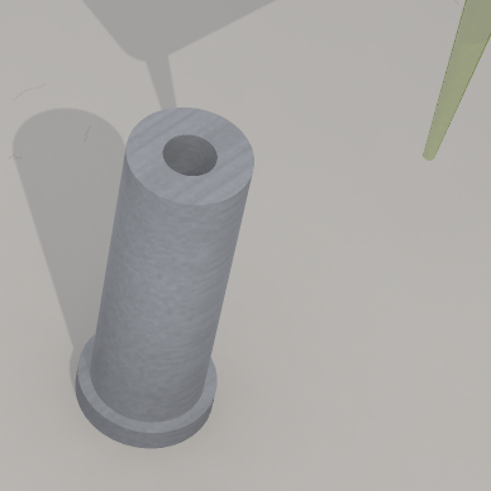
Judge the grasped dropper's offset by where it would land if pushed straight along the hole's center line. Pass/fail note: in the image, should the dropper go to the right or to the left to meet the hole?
To the left
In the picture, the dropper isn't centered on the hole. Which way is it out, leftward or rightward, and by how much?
Rightward, 30.5 mm
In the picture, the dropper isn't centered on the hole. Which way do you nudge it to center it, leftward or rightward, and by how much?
Leftward, 30.5 mm
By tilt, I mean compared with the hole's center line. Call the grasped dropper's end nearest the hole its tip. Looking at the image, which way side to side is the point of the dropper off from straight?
Left
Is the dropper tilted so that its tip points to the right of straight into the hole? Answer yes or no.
no
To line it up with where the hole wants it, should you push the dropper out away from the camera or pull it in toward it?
Push out
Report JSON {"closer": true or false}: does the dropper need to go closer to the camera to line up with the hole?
{"closer": false}
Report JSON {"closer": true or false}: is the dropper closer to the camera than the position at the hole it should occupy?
{"closer": true}
